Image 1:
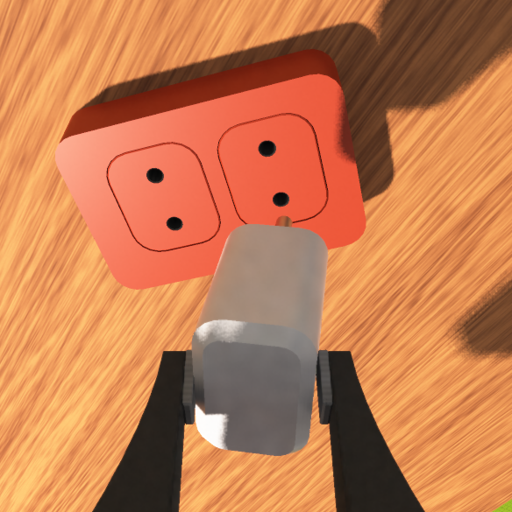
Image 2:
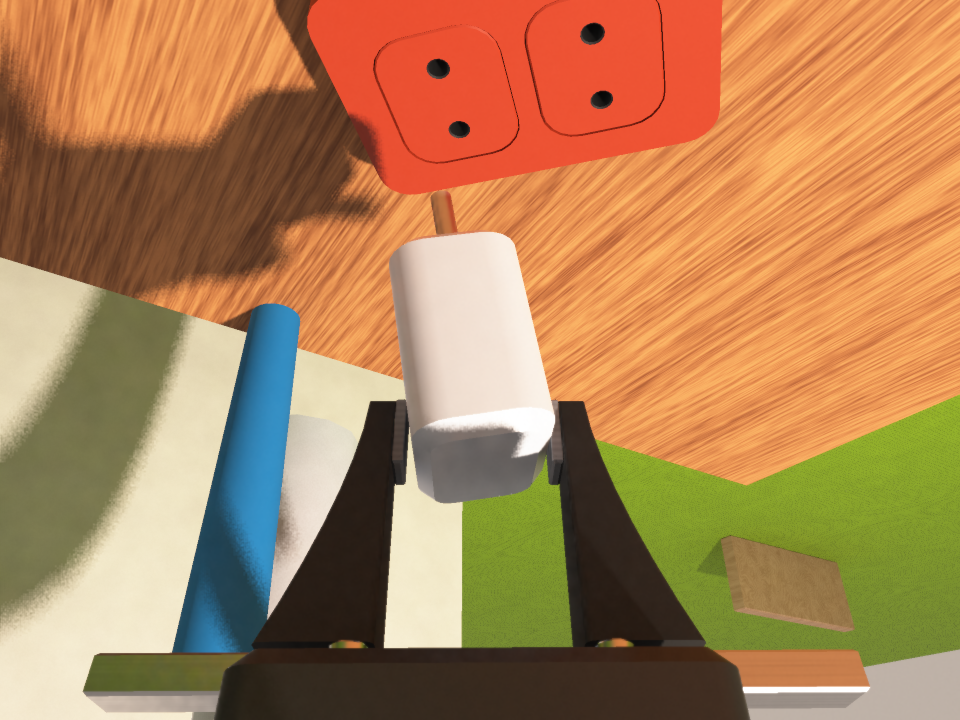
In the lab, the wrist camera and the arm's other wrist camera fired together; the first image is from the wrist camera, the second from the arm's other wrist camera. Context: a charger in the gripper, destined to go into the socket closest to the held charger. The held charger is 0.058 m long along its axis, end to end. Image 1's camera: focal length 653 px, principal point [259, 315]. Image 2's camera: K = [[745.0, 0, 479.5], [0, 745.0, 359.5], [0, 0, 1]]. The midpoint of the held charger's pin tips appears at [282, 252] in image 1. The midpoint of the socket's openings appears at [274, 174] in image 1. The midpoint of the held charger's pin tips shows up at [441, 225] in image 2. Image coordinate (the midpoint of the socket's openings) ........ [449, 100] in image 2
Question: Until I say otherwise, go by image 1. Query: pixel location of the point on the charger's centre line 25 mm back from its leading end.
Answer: [271, 306]
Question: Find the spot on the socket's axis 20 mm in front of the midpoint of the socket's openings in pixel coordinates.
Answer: [276, 207]
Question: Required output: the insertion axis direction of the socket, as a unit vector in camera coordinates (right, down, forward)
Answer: [-0.01, -0.66, 0.75]
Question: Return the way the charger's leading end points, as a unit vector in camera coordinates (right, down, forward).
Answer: [0.14, -0.60, 0.78]
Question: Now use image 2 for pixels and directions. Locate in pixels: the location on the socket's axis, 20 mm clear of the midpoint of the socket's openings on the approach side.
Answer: [448, 155]
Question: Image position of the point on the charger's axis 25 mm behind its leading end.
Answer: [458, 319]
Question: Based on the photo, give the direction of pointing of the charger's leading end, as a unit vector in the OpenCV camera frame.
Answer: [-0.16, -0.86, 0.48]
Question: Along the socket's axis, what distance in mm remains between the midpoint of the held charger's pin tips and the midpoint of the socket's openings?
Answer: 42.6 mm
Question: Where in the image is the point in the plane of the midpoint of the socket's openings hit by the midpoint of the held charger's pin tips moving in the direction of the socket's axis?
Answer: [444, 99]
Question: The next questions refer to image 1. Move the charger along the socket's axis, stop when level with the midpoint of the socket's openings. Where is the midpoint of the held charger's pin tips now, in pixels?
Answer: [277, 175]
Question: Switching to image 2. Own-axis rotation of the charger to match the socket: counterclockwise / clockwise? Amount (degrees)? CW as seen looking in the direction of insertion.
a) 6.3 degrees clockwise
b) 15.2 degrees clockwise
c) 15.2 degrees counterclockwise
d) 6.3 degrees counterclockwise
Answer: c
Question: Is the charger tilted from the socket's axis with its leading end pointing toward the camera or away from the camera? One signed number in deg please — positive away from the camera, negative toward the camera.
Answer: -2.8
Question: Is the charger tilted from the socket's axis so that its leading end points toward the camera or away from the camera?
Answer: toward
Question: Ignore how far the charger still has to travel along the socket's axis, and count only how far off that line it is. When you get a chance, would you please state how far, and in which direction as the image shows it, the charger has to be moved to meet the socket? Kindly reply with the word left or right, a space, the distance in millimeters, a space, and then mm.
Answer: right 1.1 mm
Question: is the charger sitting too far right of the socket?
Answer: no
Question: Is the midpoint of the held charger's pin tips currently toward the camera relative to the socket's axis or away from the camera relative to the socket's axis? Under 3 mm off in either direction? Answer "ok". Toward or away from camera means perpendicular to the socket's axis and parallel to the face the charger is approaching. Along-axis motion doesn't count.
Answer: ok
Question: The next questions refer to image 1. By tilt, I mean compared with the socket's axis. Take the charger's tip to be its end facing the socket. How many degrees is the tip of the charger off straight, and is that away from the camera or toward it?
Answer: 4.0°, away from the camera
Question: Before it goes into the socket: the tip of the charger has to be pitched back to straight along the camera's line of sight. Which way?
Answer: Toward the lens
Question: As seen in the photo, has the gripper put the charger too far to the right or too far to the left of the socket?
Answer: It has put it too far to the right.
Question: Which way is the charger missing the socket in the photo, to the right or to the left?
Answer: It's missing it to the right.
